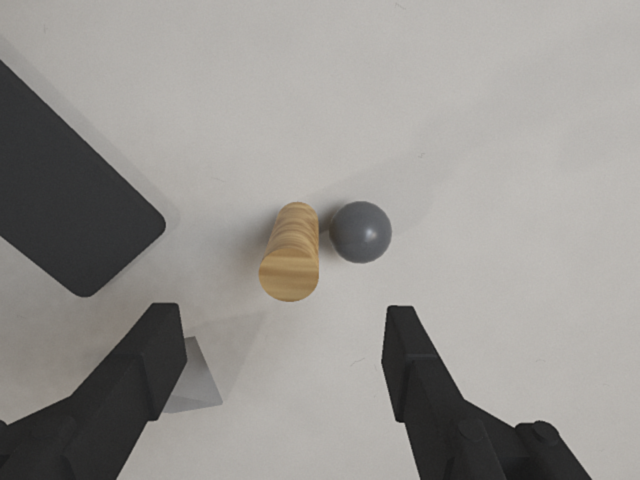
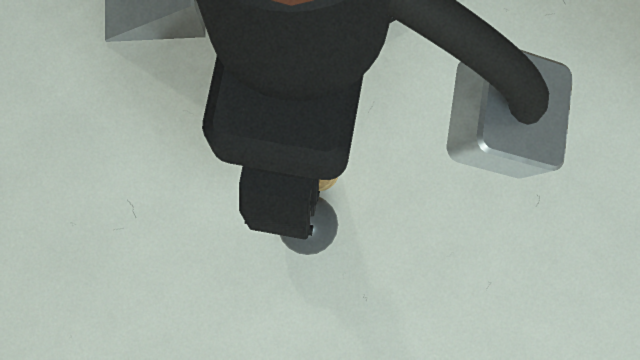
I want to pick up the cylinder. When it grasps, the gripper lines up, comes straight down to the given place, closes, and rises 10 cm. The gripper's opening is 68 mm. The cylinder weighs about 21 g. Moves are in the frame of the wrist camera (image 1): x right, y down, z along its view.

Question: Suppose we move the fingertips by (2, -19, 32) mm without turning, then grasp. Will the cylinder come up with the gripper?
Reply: Yes.

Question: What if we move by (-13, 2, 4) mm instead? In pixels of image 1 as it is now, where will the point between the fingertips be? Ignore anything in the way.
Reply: (247, 337)

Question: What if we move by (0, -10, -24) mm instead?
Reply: (274, 321)

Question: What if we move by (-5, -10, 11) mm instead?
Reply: (272, 300)

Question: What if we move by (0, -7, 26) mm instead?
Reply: (290, 299)
